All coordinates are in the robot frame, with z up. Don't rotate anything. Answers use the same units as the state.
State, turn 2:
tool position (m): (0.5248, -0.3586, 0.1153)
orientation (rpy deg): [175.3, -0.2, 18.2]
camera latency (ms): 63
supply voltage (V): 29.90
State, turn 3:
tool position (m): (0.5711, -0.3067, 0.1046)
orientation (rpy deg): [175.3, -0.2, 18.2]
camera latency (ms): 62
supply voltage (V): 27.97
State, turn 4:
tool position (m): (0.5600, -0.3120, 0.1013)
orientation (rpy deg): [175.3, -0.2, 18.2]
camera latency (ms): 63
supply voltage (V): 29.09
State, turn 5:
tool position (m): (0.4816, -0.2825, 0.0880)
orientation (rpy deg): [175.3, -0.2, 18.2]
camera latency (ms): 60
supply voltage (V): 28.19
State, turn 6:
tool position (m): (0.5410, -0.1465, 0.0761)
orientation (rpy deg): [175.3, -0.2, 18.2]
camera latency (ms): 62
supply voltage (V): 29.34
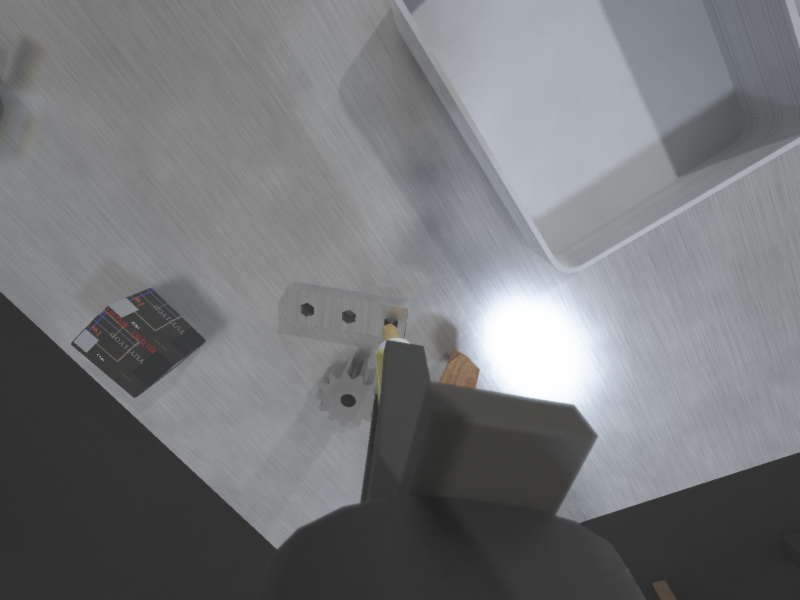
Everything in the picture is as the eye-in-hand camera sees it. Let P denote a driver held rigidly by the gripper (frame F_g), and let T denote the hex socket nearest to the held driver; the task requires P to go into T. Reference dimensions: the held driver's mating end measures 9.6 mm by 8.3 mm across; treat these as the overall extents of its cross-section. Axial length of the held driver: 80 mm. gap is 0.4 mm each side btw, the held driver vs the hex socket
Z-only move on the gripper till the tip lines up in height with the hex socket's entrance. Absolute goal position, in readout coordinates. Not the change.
(0.5410, -0.1465, 0.0675)

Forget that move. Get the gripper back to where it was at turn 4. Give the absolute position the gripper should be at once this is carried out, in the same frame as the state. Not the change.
(0.5600, -0.3120, 0.1013)
